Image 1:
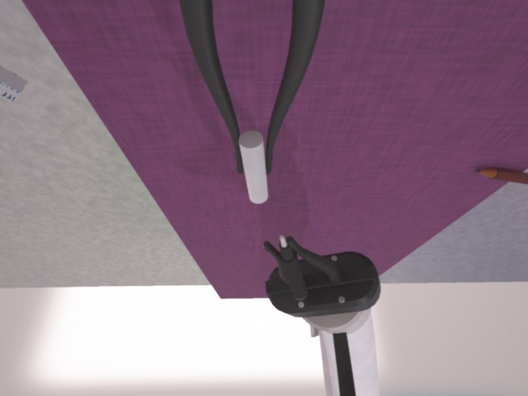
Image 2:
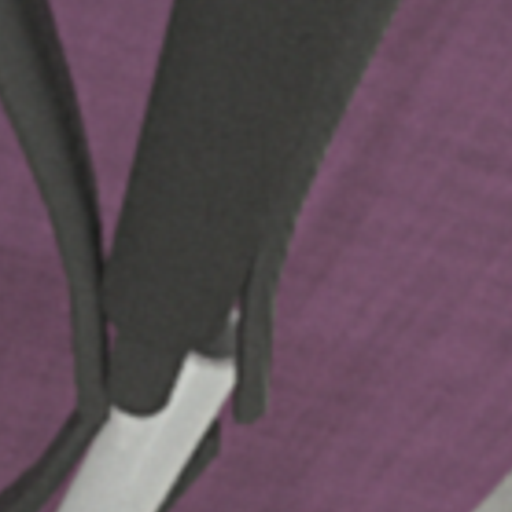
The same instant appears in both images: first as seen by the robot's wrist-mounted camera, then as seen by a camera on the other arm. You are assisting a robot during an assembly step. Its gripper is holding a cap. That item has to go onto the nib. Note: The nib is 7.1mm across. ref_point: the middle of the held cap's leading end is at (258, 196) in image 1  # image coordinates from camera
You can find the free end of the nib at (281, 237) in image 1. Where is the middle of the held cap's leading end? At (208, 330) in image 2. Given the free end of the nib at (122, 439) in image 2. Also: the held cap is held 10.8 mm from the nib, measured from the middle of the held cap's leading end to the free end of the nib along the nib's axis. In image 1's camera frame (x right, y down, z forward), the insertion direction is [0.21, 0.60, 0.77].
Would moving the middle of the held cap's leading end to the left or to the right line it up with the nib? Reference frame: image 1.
right

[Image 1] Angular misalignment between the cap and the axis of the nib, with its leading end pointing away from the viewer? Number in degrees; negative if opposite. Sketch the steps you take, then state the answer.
If it were straight, the cap would be seen about 40° from end-on
It's seen about 34° from end-on
Its back end leans 40 - 34 = 6° toward the viewer, so its leading end points away from the viewer
Final answer: 6

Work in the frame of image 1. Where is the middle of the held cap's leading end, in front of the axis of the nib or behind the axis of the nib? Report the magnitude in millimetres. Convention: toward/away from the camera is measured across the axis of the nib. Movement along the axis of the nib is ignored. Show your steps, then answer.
Image 1: leading end at (258, 196), nib at (281, 237)
Image 2: leading end at (208, 330), nib at (122, 439)
Let g be the gap along the axis, d the offset away from image 1's camera, and s the offset to the right in image 1
s ≈ -4.7 mm
In image 1 it looks 26.5 mm out along the axis: 0.51 g + 0.86 d + 0.02 s = 26.5
In image 2 it looks -14.5 mm out along the axis: 0.55 g - 0.84 d - 0.03 s = -14.5
Solving: g = 10.8 mm, d = 24.5 mm
Final answer: 24.5 mm behind

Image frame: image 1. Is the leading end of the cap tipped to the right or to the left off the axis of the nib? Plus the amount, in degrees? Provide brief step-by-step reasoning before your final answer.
Leading end at (258, 196)
30 mm back along its center line: (254, 162)
If it were straight, that would be at (245, 159)
The difference has a component of 7.4 px to the right
At about 2.02 px/mm, that's 7.4 / 2.02 = 3.7 mm
Its back end leans asin(3.7 / 30) = 7° that way, so its leading end points to the left
Final answer: 7 deg left

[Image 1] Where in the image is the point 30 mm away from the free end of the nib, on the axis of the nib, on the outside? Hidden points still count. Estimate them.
(271, 206)

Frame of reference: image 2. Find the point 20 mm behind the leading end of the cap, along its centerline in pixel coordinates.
(150, 432)

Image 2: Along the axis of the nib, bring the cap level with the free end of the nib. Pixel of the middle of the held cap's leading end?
(230, 271)

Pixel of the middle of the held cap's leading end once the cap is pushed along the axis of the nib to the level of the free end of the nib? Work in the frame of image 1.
(262, 206)
